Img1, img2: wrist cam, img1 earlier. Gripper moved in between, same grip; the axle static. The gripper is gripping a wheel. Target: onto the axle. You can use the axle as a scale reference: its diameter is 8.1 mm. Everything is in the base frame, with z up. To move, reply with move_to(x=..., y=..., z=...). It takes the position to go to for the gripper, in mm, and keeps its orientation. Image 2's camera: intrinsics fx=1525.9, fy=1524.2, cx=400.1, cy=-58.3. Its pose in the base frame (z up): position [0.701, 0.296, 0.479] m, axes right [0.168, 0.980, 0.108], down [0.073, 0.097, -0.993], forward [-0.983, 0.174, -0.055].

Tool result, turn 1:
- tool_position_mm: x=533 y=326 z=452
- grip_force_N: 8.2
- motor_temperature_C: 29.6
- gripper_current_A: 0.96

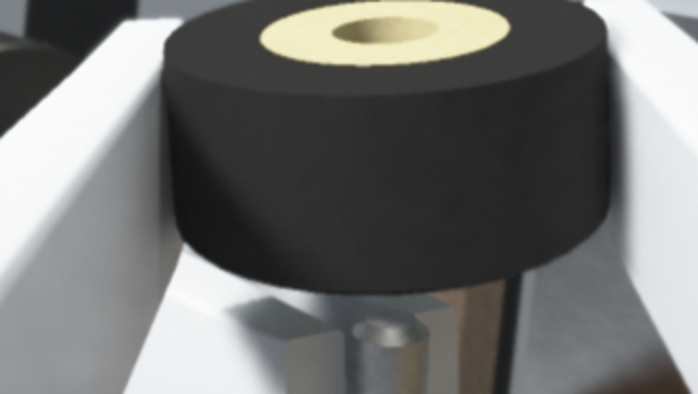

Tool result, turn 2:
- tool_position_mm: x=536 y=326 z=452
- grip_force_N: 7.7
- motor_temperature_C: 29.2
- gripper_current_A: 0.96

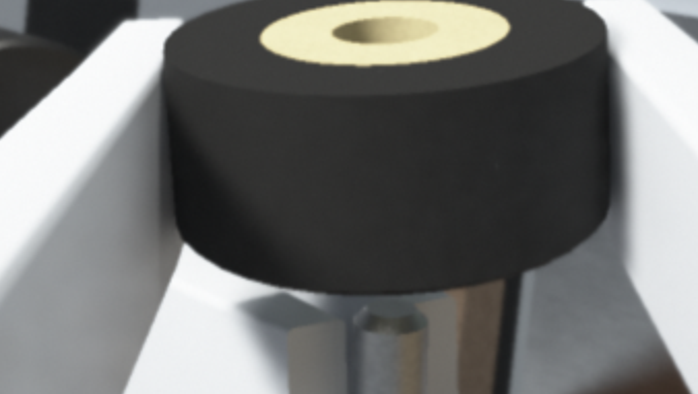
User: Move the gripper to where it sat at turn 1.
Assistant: move_to(x=533, y=326, z=452)
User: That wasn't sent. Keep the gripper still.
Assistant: move_to(x=536, y=326, z=452)
